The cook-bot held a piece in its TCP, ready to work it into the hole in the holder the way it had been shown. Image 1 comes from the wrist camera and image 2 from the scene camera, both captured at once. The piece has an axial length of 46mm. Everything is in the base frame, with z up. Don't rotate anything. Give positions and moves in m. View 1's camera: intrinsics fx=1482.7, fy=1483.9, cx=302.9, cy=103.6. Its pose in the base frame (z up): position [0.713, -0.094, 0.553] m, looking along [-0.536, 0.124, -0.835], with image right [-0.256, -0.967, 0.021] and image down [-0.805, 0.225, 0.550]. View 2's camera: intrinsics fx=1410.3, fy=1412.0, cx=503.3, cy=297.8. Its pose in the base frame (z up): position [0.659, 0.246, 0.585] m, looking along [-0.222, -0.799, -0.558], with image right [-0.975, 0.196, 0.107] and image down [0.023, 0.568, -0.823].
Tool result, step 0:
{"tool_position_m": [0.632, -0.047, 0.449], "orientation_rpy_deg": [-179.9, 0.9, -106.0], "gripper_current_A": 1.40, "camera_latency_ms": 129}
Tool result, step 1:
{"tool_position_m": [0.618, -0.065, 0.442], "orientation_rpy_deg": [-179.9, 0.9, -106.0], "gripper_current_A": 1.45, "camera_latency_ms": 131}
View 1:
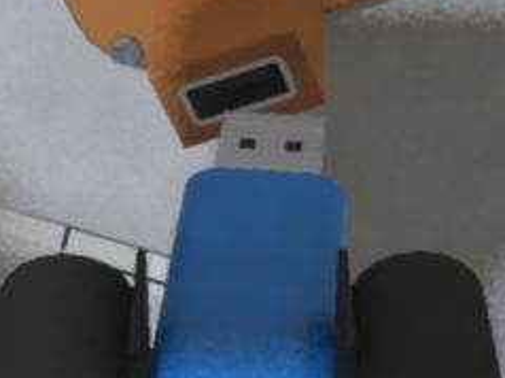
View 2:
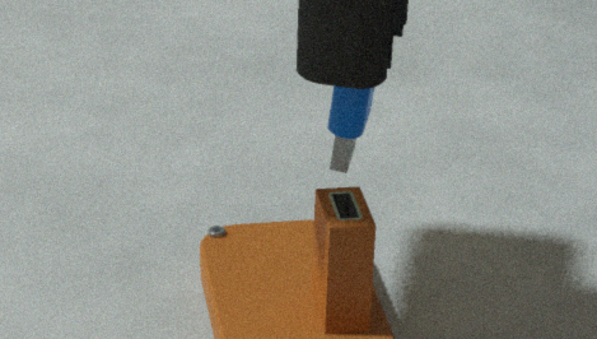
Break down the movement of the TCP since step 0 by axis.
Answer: [-0.014, -0.018, -0.007]
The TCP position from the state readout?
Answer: [0.618, -0.065, 0.442]
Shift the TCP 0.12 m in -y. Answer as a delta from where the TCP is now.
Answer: [0.000, -0.120, 0.000]
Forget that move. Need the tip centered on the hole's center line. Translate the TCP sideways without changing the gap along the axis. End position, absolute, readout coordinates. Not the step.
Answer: [0.617, -0.060, 0.442]
